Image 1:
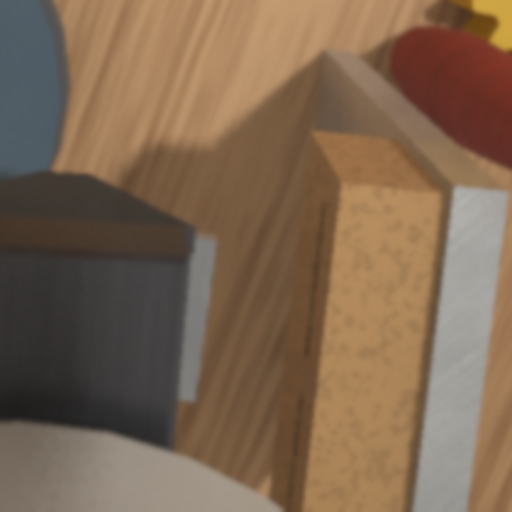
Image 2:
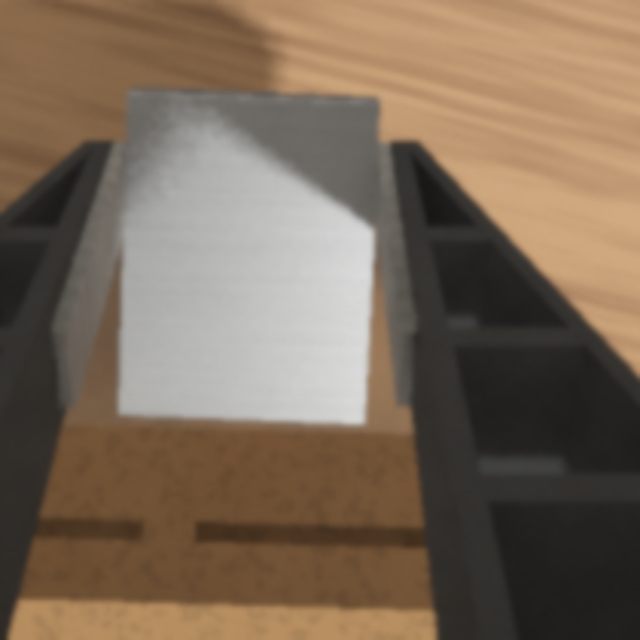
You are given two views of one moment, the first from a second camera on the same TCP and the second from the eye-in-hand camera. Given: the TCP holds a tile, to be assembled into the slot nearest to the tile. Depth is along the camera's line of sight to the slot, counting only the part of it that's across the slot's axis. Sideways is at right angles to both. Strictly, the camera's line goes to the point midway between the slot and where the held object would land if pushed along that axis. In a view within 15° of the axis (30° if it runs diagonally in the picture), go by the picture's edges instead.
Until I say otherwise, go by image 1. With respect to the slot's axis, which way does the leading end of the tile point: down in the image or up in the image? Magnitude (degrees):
5 degrees down

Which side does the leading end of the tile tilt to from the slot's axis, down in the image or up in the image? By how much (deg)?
5 degrees down

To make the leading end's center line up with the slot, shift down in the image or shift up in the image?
up

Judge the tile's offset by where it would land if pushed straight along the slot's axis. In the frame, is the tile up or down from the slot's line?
It's down from the line in the frame.

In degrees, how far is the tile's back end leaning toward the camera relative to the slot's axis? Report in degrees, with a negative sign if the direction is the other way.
-7

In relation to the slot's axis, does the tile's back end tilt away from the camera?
yes
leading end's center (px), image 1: [206, 318]
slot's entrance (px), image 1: [315, 281]
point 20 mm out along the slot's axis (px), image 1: [206, 269]
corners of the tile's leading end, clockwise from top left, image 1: [217, 235], [196, 393], [194, 402], [216, 242]
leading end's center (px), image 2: [242, 413]
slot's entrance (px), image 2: [311, 534]
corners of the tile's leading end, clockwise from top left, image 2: [122, 402], [362, 411], [363, 425], [118, 415]
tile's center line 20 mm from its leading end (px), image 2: [248, 259]
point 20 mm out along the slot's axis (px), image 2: [313, 405]
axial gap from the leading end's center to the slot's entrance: 19 mm
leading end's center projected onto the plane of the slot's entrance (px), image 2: [242, 537]
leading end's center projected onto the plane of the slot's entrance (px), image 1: [310, 330]

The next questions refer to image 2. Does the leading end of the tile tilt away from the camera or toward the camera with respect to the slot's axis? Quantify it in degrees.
8 degrees toward

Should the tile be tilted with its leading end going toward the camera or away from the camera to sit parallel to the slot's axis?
away
